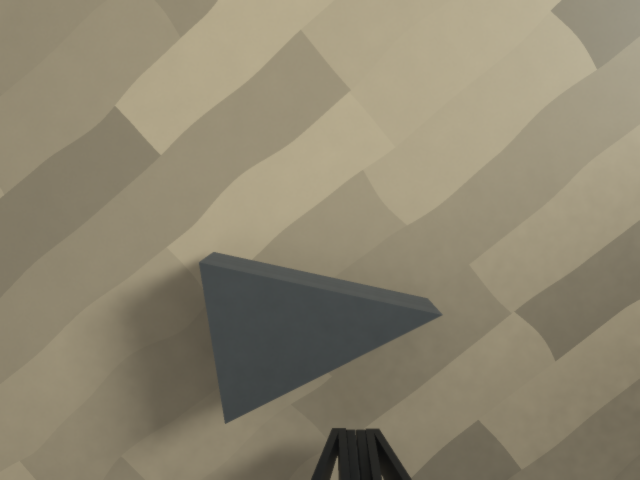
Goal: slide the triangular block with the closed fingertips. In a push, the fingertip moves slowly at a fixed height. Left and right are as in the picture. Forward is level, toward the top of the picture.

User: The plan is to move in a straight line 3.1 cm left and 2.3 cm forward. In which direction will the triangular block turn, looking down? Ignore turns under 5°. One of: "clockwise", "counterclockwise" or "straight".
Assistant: clockwise
